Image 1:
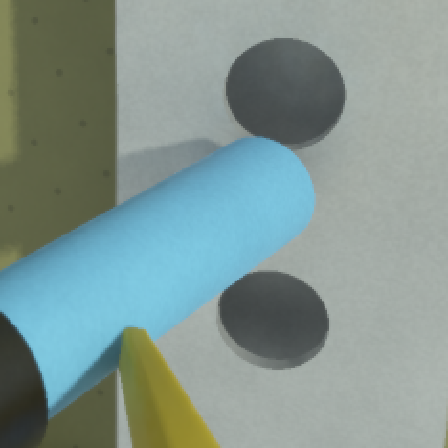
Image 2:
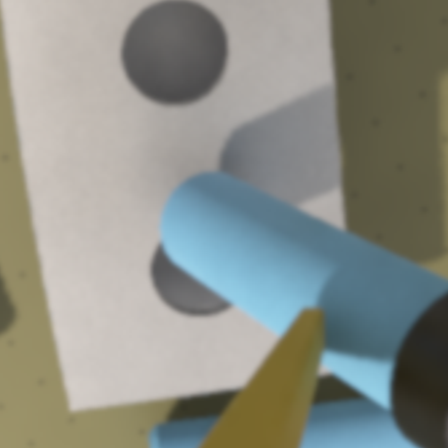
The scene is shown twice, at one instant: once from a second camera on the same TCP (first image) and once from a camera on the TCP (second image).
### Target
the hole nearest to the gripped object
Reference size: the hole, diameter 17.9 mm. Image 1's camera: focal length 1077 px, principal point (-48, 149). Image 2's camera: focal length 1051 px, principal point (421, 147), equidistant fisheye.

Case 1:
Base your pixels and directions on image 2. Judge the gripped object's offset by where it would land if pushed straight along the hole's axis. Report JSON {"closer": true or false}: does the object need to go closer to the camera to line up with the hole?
{"closer": false}
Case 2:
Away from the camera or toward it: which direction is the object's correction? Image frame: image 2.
Away from the camera.
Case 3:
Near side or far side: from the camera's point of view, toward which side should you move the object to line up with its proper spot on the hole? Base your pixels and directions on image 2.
Far side
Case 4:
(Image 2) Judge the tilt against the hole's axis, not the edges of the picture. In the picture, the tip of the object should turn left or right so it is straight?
right
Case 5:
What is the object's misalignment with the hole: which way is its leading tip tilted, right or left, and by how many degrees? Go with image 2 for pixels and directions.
Left, 21.4 degrees
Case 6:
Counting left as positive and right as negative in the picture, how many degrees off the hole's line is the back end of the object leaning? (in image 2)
-21.4°
